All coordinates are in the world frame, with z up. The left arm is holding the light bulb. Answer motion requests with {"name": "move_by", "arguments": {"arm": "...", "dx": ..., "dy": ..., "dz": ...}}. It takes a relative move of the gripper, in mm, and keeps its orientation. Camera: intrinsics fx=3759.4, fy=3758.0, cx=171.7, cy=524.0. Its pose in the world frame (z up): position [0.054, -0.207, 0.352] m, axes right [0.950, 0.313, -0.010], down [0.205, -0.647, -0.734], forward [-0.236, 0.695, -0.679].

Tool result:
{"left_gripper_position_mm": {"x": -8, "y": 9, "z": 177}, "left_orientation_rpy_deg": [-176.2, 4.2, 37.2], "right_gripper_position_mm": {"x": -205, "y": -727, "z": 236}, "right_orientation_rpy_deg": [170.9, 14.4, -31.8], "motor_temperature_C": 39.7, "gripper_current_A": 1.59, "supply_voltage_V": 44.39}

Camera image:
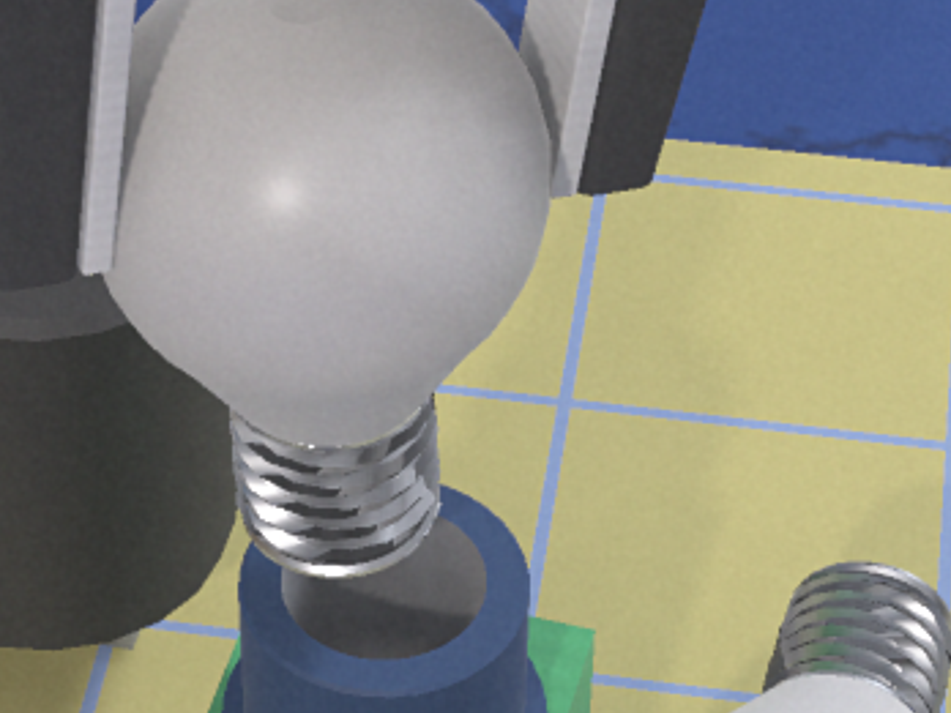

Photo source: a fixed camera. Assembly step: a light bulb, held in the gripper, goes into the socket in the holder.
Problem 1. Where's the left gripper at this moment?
{"x": -8, "y": 9, "z": 177}
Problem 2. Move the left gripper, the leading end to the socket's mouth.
{"name": "move_by", "arguments": {"arm": "left", "dx": 3, "dy": 2, "dz": -10}}
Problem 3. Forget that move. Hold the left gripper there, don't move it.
{"name": "move_by", "arguments": {"arm": "left", "dx": 0, "dy": 0, "dz": 0}}
